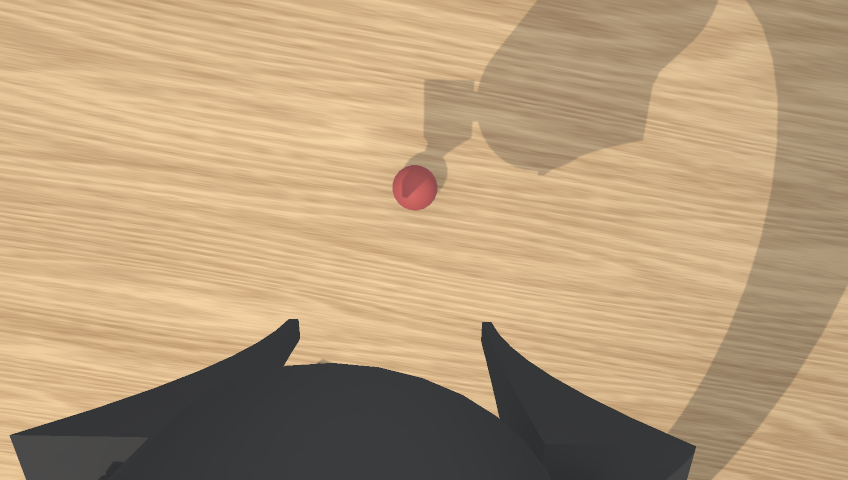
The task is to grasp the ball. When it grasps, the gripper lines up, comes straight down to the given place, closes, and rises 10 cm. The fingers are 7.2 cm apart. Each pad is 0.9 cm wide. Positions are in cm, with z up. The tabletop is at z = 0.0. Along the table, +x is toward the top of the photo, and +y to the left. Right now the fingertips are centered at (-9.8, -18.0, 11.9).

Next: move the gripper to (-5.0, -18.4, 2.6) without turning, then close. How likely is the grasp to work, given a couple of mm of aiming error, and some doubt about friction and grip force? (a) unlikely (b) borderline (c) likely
a

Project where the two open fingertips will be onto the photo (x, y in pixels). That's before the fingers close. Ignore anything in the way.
(353, 184) and (466, 186)

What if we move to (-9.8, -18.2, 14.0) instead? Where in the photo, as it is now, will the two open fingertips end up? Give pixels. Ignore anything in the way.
(281, 359) and (496, 363)

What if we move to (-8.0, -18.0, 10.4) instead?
(308, 273) and (477, 275)
